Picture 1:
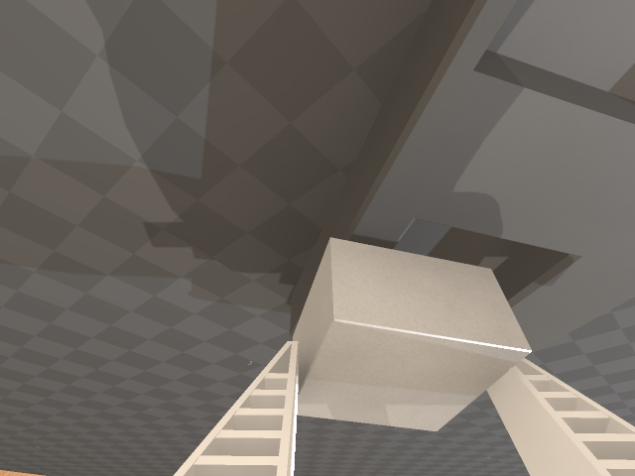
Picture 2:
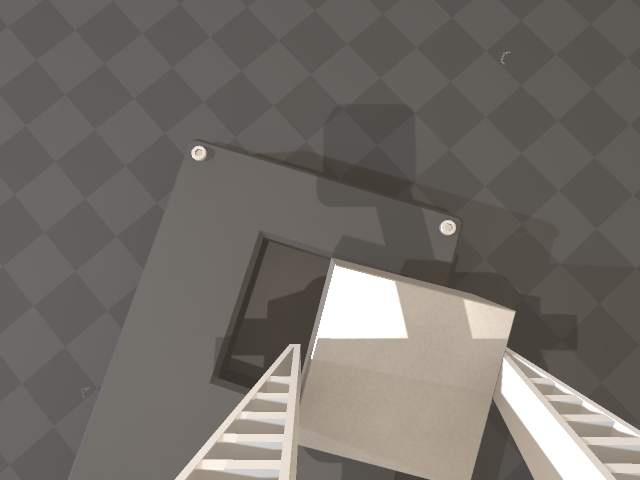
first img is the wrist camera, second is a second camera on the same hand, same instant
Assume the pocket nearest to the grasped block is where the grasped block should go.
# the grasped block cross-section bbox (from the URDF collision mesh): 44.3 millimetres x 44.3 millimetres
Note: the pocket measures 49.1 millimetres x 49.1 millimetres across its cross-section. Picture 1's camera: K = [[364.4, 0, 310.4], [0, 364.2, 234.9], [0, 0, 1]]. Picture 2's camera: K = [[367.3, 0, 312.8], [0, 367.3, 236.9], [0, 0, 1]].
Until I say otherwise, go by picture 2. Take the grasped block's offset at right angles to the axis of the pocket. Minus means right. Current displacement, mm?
-22.5 mm
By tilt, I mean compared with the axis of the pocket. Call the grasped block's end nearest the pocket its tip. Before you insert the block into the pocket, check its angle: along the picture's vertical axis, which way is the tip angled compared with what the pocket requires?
Up
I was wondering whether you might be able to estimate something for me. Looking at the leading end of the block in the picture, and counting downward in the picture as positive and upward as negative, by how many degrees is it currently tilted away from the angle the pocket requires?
-8°
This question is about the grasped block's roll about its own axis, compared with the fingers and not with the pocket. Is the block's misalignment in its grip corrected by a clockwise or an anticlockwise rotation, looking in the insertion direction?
Anticlockwise
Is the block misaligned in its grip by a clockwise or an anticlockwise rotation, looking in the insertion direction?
Clockwise
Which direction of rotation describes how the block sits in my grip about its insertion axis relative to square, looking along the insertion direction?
Clockwise
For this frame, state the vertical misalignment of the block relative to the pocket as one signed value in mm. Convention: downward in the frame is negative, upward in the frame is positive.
-4.1 mm
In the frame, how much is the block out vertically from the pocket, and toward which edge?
4.1 mm, toward the bottom edge
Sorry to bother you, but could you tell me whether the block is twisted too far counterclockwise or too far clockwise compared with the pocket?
Counterclockwise
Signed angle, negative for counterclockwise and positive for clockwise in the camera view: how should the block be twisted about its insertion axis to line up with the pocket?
3°
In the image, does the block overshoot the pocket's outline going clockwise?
No.
